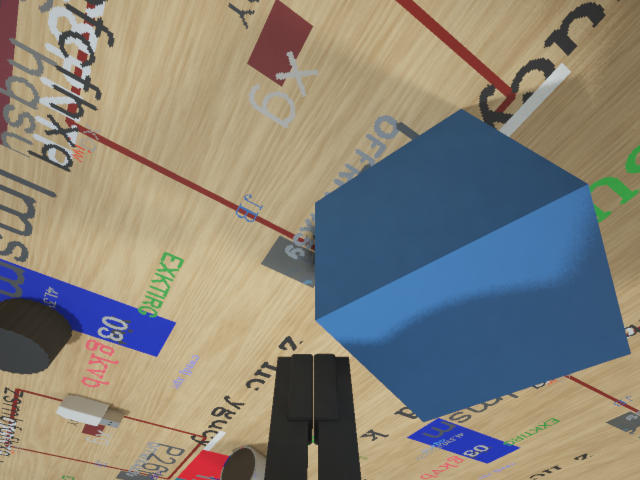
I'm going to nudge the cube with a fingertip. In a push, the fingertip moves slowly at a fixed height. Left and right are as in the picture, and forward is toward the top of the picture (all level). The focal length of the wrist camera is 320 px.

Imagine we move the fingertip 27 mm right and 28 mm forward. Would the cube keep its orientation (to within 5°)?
No
